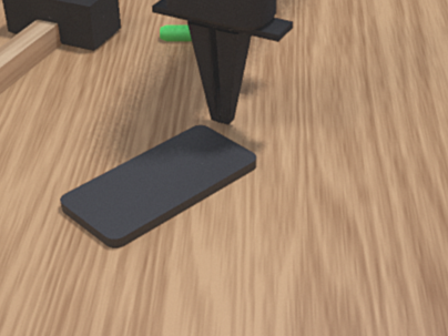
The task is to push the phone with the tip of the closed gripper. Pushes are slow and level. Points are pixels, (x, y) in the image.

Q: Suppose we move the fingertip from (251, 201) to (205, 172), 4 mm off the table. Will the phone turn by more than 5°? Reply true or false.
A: true
